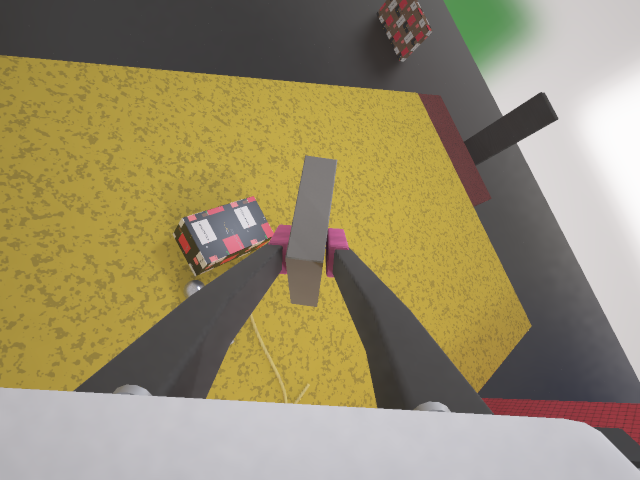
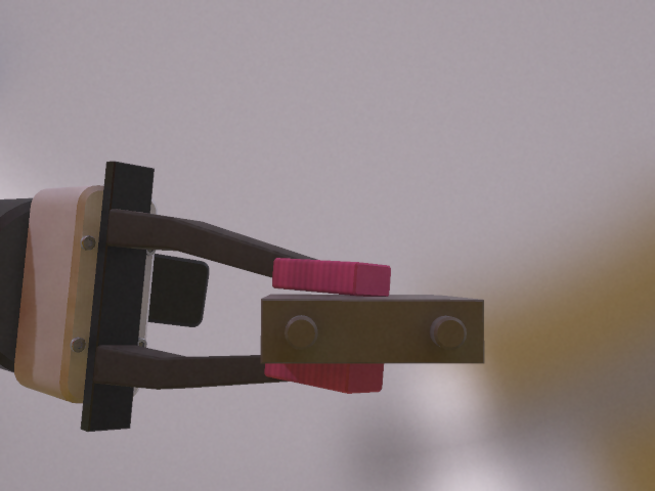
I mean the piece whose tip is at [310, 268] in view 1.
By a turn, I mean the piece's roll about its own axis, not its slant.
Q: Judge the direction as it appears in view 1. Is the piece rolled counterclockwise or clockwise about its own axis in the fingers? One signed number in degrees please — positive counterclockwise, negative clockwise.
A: -4
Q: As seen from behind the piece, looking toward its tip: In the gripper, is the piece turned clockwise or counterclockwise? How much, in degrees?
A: 4 deg clockwise
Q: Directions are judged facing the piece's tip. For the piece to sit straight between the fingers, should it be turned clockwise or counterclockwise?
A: Clockwise
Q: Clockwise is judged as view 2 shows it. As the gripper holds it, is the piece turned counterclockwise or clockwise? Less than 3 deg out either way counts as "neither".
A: Counterclockwise
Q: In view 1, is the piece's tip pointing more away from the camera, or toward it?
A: Away
